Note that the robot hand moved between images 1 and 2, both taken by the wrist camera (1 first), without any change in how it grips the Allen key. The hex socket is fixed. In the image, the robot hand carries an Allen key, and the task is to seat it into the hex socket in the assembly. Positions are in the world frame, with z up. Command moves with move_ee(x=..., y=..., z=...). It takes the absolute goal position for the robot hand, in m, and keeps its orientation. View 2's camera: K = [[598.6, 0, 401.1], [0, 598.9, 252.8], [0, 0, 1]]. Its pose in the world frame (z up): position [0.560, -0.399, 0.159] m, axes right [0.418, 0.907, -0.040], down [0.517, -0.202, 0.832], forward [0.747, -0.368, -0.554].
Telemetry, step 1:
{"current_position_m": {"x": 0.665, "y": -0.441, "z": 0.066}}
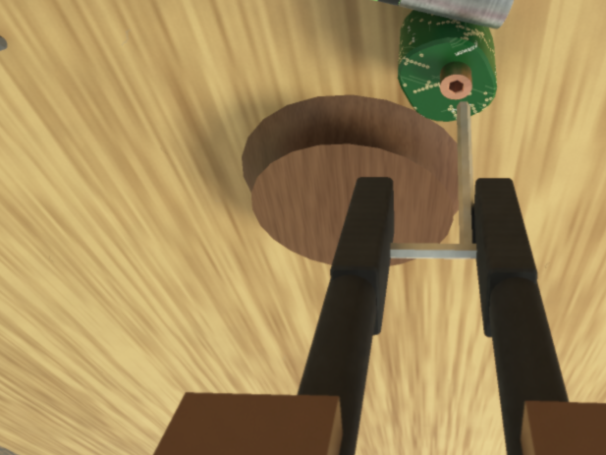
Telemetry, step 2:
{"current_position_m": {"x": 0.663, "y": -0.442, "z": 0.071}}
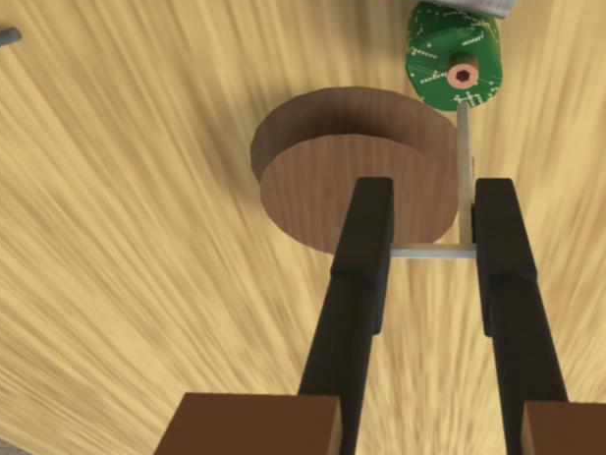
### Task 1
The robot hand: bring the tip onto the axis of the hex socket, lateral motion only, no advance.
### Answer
move_ee(x=0.663, y=-0.442, z=0.071)
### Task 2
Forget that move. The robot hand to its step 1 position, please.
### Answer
move_ee(x=0.665, y=-0.441, z=0.066)
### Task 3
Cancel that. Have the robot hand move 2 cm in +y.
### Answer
move_ee(x=0.663, y=-0.422, z=0.071)
